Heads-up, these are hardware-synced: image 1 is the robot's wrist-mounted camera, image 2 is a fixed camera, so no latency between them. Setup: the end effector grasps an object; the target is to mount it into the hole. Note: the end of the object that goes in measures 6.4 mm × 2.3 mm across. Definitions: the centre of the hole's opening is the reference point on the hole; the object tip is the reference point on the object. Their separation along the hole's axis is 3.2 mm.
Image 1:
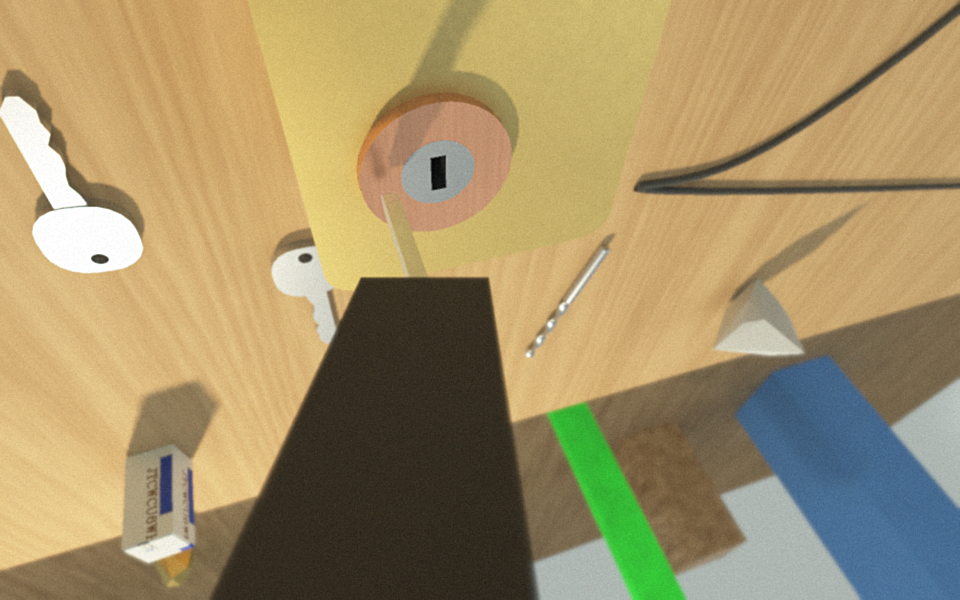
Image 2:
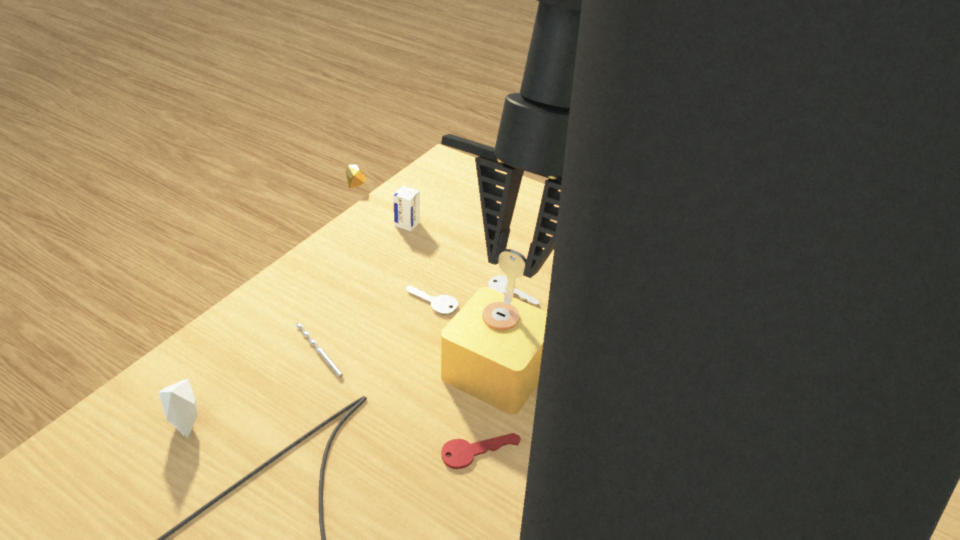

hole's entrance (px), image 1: [438, 173]
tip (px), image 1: [388, 198]
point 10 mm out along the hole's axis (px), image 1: [457, 213]
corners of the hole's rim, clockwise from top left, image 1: [430, 157], [445, 154], [446, 187], [431, 190]
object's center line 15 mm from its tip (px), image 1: [411, 264]
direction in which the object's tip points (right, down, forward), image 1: [-0.31, -0.73, 0.61]
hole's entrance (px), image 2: [500, 314]
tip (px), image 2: [507, 303]
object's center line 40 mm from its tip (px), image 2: [513, 258]
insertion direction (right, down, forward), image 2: [-0.04, 0.76, 0.65]
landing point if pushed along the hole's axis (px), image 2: [506, 306]
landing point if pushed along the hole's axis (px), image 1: [384, 185]
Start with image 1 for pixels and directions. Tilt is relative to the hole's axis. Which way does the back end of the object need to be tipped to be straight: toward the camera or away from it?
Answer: The back end needs to be tipped away from the camera.
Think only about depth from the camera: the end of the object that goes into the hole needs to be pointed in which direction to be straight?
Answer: Toward the camera
